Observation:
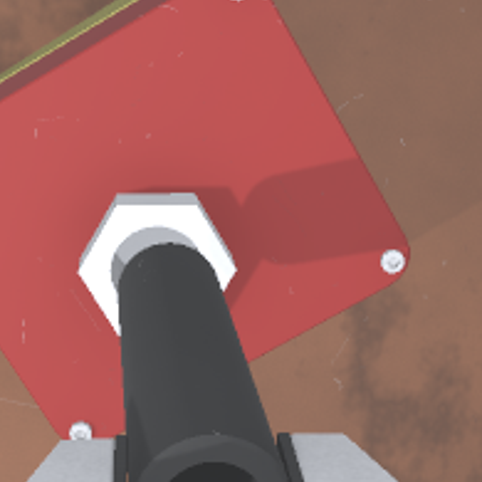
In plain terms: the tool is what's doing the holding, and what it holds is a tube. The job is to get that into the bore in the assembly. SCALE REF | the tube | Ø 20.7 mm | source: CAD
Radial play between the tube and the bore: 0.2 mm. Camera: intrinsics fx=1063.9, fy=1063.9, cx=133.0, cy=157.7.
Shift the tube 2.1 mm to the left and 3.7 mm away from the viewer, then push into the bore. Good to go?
No. Swing the tube's rear end 2.0 degrees to the left, pivoting on its tip. Then make that move, and push it straight in.
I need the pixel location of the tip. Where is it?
x=168, y=291
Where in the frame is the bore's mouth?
x=157, y=271
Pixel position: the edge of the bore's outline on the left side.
x=110, y=274
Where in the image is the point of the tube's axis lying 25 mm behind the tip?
x=177, y=338
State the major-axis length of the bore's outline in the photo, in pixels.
93 px
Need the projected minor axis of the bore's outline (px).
88 px
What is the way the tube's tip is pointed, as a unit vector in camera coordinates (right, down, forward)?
[-0.03, -0.21, 0.98]
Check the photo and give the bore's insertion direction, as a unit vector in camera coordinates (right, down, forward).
[0.00, -0.22, 0.98]
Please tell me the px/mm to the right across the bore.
4.4
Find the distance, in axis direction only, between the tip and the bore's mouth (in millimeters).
24.2 mm
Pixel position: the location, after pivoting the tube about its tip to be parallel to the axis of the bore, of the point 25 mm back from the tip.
x=172, y=339
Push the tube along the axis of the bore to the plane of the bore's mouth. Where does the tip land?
x=165, y=254
